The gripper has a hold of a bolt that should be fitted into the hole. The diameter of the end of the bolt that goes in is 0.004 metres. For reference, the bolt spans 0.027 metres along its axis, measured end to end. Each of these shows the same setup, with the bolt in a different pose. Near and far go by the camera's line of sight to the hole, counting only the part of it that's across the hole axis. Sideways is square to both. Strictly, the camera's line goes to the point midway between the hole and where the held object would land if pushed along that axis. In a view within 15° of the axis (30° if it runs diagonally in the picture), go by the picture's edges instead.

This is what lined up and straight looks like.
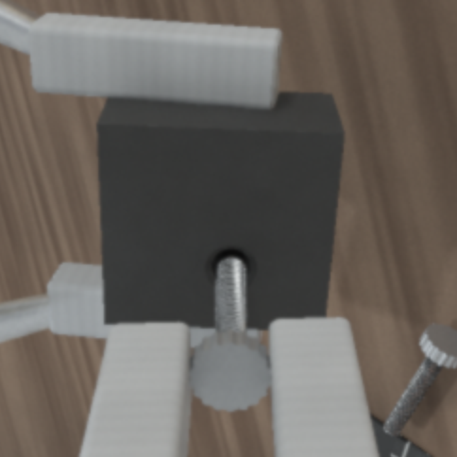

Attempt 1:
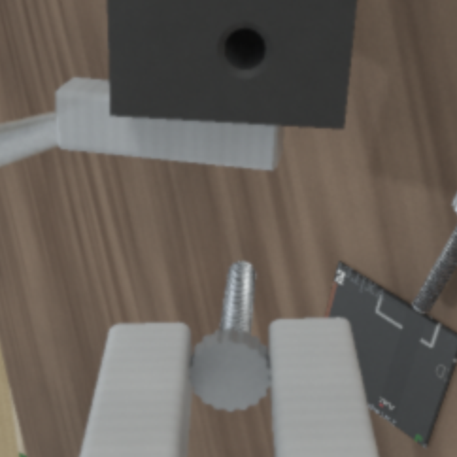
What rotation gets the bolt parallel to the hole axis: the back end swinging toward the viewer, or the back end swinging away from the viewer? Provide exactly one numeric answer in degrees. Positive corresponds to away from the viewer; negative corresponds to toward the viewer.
0

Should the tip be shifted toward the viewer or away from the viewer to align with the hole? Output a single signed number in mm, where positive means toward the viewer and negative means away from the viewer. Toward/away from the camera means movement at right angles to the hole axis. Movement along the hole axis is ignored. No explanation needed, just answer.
29

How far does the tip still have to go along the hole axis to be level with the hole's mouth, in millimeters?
Can't tell exactly from nearly end-on: about 0 to 12 mm. A side view would settle it.

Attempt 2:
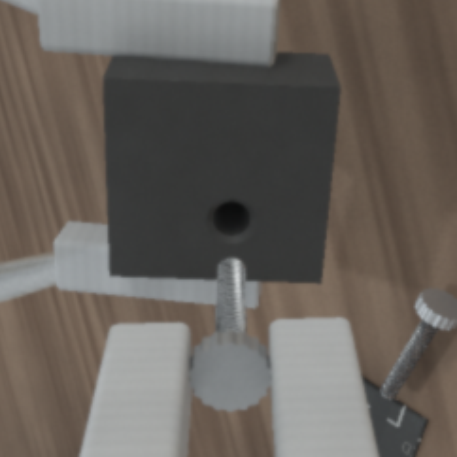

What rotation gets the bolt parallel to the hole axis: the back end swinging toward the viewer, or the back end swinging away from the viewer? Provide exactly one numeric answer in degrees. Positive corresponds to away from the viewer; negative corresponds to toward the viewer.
0

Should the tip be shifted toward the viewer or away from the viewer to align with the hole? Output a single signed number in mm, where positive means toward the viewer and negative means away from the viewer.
4

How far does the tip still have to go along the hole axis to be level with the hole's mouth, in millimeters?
8 mm

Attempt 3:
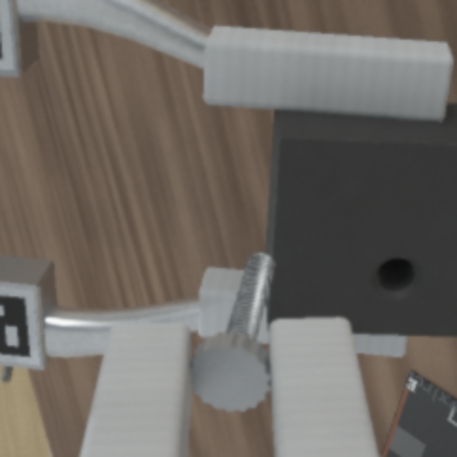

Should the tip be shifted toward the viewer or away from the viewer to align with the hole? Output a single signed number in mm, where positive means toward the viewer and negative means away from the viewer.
-8

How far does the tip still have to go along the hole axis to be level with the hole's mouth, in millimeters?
2 mm

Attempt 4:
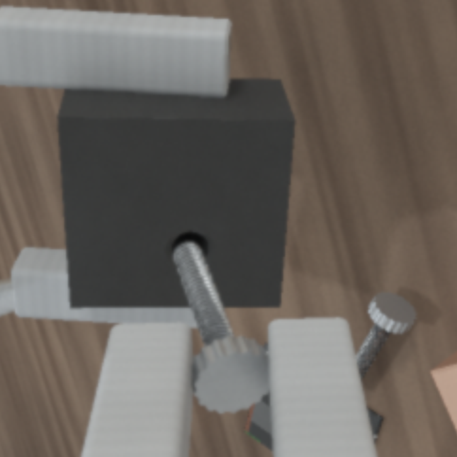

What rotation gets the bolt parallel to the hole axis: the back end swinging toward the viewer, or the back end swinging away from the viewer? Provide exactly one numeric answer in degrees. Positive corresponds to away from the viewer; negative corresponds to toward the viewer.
-6

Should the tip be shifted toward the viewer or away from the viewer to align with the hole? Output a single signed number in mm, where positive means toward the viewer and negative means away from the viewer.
-4

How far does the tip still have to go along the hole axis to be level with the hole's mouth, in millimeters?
8 mm

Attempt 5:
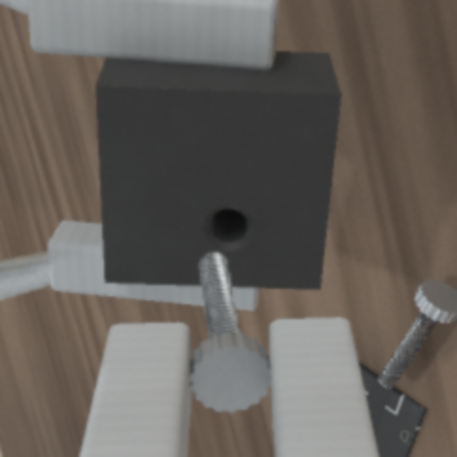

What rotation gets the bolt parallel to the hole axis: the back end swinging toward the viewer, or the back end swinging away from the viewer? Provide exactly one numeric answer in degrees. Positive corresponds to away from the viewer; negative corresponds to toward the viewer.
1

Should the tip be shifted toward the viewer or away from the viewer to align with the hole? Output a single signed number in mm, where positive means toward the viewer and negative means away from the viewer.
3

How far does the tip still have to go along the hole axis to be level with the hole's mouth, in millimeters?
5 mm

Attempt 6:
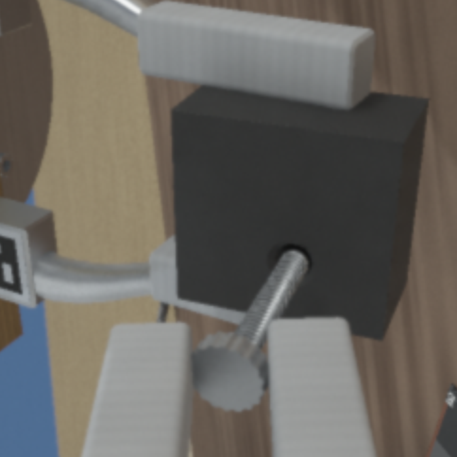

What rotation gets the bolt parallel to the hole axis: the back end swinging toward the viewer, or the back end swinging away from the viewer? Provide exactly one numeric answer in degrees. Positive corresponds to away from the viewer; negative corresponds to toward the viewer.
-3

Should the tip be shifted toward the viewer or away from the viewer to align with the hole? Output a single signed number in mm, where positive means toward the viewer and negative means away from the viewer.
-2

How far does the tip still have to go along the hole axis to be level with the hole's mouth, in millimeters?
3 mm

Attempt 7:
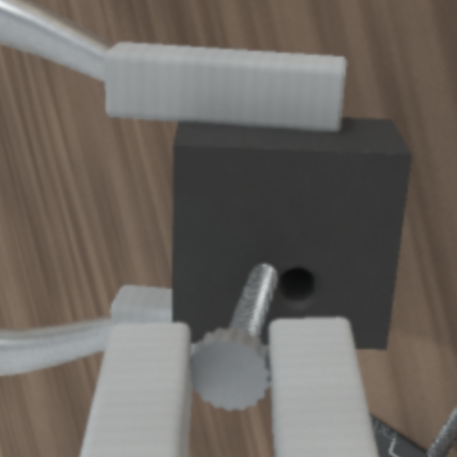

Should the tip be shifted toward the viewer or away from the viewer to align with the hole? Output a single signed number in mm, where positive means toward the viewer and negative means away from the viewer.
-3

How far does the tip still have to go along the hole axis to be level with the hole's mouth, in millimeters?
2 mm
